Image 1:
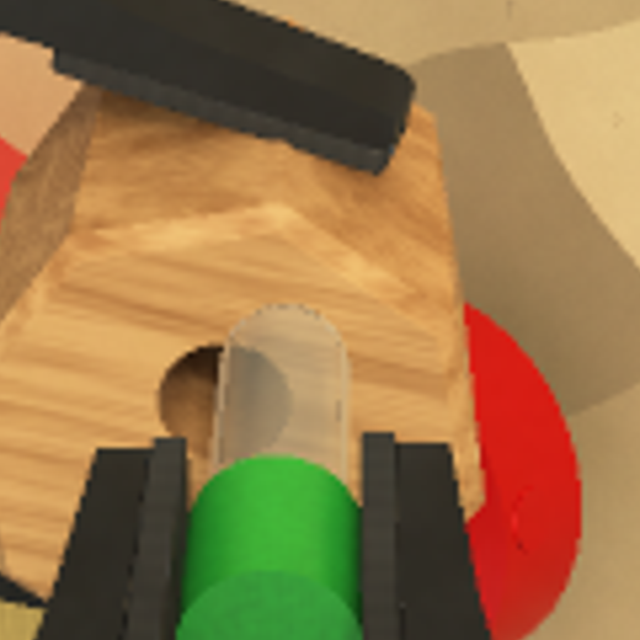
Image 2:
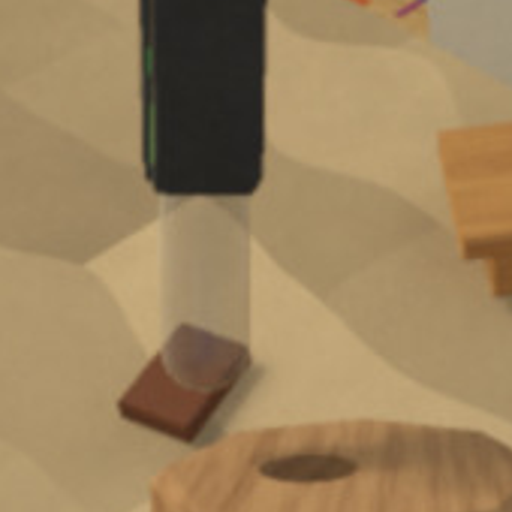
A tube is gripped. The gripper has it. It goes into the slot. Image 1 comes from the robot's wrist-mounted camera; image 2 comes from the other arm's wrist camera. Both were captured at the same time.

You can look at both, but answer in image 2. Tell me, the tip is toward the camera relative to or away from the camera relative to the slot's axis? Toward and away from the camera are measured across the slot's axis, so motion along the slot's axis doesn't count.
away
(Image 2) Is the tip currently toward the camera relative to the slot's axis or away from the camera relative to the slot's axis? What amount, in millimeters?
4 mm away
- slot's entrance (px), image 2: (308, 468)
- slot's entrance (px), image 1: (224, 402)
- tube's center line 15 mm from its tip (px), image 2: (205, 254)
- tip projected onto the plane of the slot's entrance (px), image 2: (206, 461)
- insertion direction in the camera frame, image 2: [0.00, 1.00, 0.10]
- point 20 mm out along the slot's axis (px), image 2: (307, 287)
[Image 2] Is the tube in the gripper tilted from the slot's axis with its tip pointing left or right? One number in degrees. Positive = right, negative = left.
-0.7
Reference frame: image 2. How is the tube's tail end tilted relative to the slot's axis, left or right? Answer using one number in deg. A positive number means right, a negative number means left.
0.7
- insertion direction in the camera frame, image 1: [0.00, -0.30, 0.95]
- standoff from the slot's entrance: 8 mm
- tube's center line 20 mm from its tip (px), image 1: (278, 487)
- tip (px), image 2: (205, 389)
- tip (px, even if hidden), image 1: (286, 336)
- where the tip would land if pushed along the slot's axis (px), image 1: (287, 284)
